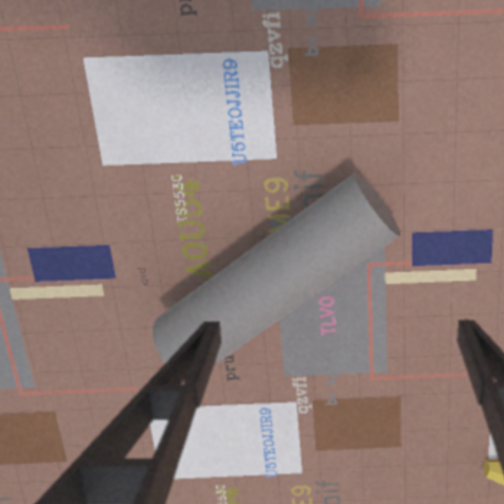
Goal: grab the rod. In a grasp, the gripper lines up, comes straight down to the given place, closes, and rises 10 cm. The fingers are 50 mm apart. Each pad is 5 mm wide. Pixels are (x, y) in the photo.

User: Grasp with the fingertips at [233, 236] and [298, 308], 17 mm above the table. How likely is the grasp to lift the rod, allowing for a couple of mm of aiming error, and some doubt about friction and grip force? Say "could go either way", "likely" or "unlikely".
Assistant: likely
